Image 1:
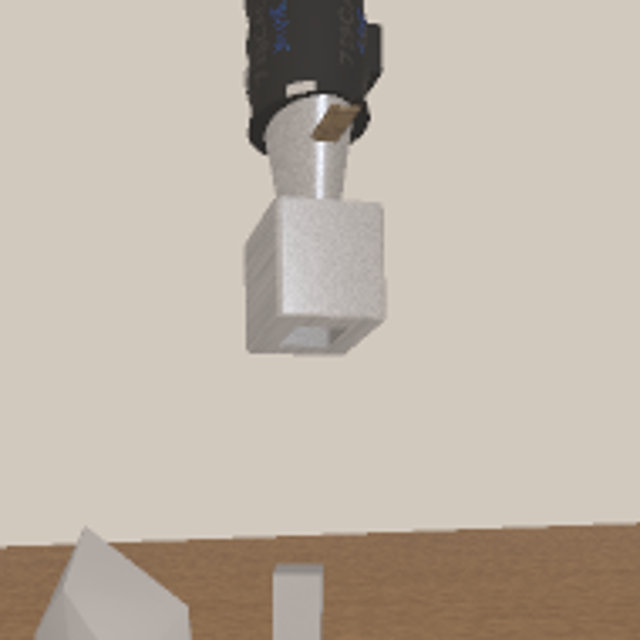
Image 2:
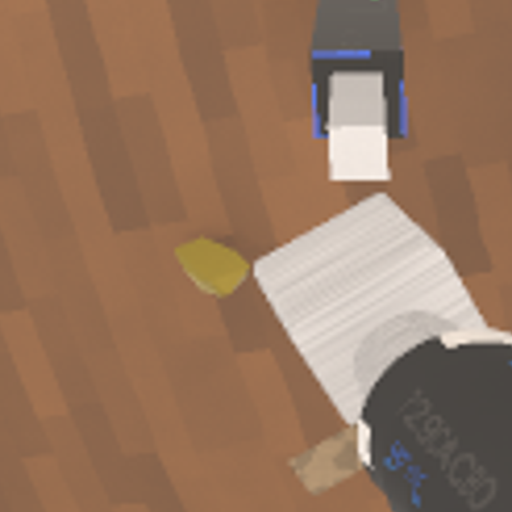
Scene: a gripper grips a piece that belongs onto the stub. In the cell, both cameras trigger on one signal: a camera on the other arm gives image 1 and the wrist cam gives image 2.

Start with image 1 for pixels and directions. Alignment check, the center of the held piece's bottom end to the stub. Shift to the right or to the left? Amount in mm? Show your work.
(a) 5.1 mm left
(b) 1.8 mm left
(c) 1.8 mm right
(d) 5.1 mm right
Leading end at x=313, y=337, stub at x=298, y=569
Gap along the axis ≈ 34.1 mm
Pushed straight on, it lands at x=310, y=570
Its miss has a component of 11.9 px to the right
Scale that way ≈ 6.54 px/mm
Offset = 11.9 / 6.54 = 1.8 mm
Answer: b
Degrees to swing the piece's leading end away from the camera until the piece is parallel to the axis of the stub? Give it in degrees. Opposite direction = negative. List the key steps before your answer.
If it were straight, the piece would be seen about 92° from end-on
It's seen about 109° from end-on
Its back end leans 109 - 92 = 17° further from the camera, so its leading end points nearer to the camera
Answer: +17
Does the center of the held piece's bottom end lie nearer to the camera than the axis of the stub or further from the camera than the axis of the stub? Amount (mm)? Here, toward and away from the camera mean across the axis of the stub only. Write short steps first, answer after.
Image 1: leading end at x=313, y=337, stub at x=298, y=569
Image 2: leading end at x=352, y=287, stub at x=358, y=153
Let g be the gap along the axis, d the offset away from image 1's camera, and s the offset to the right in image 1
s ≈ 1.8 mm
In image 1 it looks 33.2 mm out along the axis: 0.98 g + 0.2 d = 33.2
In image 2 it looks -0.7 mm across the axis (right is positive): 0.99 d + 0.12 s = -0.7
Solving: g = 34.1 mm, d = -0.9 mm
Answer: Nearer, 0.9 mm
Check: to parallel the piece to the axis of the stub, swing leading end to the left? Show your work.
Leading end at x=313, y=337
30 mm back along its center line: x=308, y=127
If it were straight, that would be at x=316, y=99
The difference has a component of 8.0 px to the left
At about 7.38 px/mm, that's 8.0 / 7.38 = 1.1 mm
Its back end leans asin(1.1 / 30) = 2° that way, so its leading end points to the right
Answer: Yes
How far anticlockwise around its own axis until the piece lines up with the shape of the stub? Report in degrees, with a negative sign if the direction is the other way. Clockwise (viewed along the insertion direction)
-23
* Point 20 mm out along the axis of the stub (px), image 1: x=299, y=437
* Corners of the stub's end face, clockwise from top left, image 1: x=276, y=564, x=323, y=565, x=321, y=574, x=272, y=574
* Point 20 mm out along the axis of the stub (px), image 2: x=358, y=216
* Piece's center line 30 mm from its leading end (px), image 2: x=462, y=424
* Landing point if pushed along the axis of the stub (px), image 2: x=352, y=167
